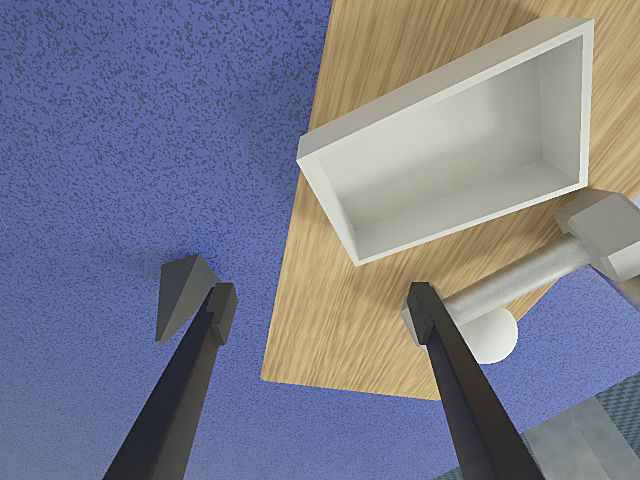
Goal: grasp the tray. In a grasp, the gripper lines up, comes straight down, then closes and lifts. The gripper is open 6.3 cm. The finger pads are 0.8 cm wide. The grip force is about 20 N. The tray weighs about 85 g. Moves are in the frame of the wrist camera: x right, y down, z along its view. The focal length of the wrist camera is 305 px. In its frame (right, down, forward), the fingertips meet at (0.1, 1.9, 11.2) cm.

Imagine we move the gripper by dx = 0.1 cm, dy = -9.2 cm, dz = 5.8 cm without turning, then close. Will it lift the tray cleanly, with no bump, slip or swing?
No.
